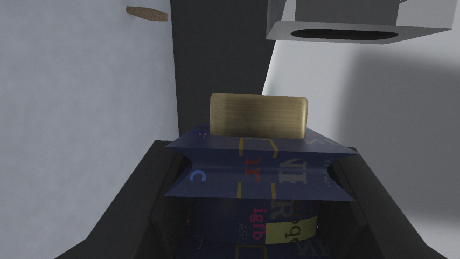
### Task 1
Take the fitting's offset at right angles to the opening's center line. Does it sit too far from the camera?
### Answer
No.
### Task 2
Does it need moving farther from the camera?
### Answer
Yes.
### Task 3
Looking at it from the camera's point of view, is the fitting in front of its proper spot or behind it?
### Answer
front
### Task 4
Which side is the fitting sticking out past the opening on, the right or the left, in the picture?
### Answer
left
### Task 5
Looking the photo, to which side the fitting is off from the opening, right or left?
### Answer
Left
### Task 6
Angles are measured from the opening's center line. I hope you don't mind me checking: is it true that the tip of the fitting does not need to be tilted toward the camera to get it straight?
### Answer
No
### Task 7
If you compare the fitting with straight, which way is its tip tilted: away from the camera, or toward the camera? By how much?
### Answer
Away from the camera, 6 degrees
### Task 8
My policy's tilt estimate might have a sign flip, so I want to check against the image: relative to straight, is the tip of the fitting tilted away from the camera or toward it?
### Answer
The tip is tilted away from the camera.
